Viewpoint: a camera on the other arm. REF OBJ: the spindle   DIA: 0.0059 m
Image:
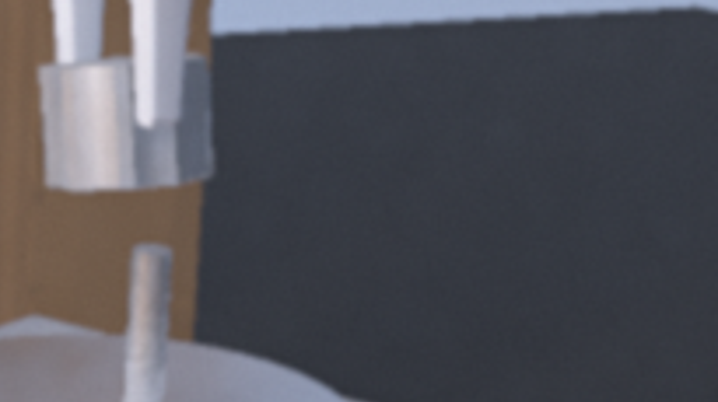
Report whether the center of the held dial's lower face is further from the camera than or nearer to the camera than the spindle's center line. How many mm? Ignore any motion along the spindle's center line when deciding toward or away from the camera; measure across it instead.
Nearer, 7 mm
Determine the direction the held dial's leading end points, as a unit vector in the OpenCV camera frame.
[0.07, 0.98, 0.17]
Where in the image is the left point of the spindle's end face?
(132, 249)
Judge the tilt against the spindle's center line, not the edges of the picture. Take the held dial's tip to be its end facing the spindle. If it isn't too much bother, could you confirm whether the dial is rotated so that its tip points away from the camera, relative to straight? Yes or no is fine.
No
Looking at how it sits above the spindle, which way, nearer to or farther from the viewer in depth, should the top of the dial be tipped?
Toward the viewer
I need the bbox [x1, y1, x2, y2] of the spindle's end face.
[132, 244, 171, 255]
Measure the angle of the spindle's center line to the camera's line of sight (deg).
75 degrees
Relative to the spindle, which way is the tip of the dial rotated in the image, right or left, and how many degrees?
Right, 6 degrees
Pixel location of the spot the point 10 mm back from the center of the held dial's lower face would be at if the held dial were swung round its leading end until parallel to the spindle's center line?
(132, 112)
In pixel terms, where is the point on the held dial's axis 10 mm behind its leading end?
(125, 111)
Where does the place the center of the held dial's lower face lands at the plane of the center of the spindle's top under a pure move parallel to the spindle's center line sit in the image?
(125, 260)
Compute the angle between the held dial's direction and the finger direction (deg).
5 degrees
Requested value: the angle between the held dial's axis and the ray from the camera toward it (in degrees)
84 degrees
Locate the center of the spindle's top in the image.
(152, 249)
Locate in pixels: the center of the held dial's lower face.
(129, 180)
